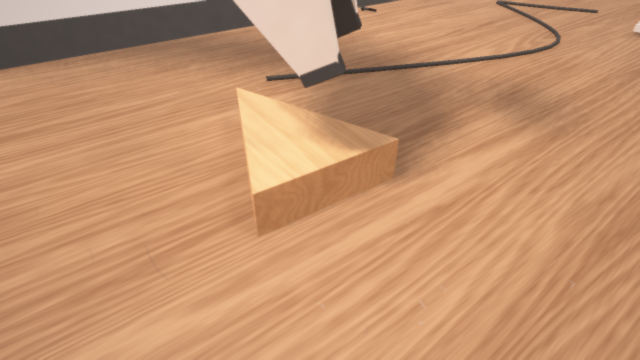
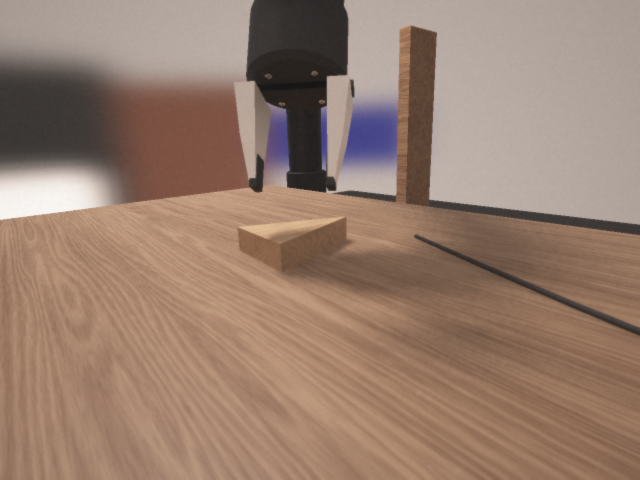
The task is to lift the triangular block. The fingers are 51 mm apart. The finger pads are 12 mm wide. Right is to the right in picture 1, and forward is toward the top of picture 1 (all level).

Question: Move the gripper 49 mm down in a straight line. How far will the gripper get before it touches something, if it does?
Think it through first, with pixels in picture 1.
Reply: Path of the gripper's tip: (337, 52) to (333, 154)
Height above the table: 55 mm to 6 mm
After 33 mm, a finger hits the triangular block at (306, 164).
Answer: About 33 mm
